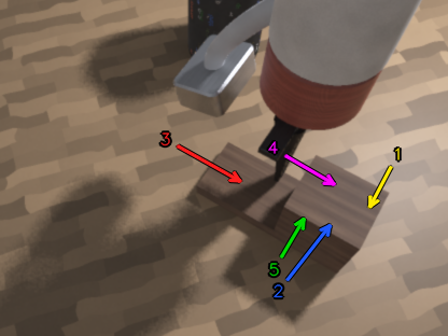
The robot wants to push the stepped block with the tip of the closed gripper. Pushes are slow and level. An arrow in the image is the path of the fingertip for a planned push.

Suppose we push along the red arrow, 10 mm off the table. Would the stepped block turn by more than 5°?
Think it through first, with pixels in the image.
The push goes from [178, 146] to [239, 180].
In the image, it goes mostly right.
The center of mass is at [308, 209]. Projected to the push's height, it's at [304, 216].
The push's line passes through the center of mass.
Pushing right, through the center of mass, slides it with almost no turn.
Answer: No.
